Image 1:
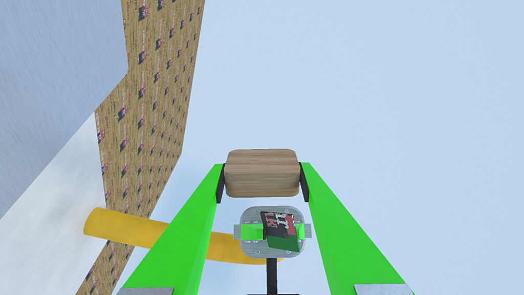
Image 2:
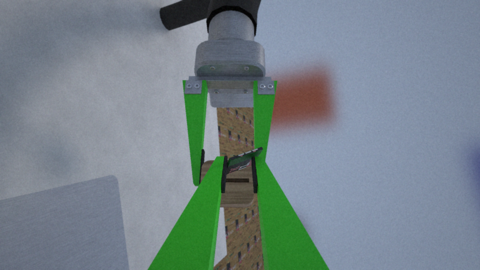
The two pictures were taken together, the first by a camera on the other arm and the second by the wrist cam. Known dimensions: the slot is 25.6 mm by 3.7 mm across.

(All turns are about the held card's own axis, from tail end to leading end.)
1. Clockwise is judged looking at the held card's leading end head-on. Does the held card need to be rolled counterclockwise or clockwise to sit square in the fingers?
counterclockwise

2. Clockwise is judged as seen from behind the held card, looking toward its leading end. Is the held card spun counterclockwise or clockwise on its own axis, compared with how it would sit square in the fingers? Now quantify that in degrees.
24 degrees counterclockwise
